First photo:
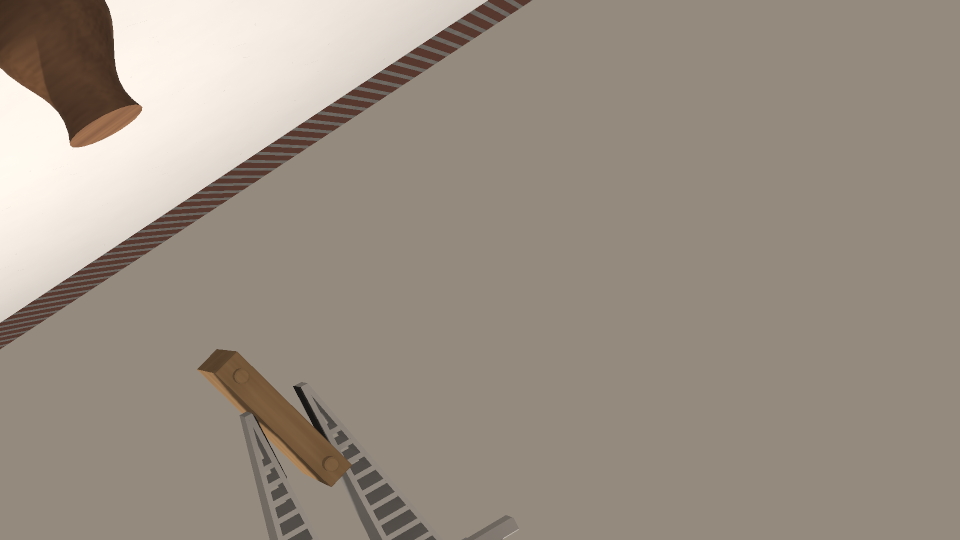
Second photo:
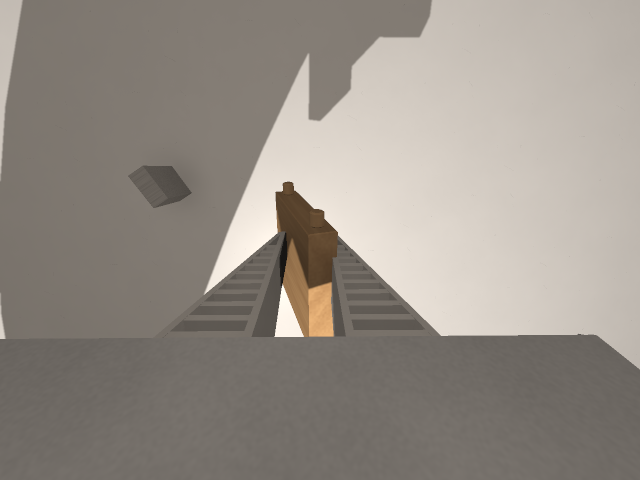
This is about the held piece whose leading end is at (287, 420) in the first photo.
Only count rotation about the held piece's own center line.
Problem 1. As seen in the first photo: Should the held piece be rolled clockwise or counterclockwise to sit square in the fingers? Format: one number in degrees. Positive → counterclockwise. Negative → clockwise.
-18
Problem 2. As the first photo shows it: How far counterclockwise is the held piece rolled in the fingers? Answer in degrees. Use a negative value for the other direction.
18
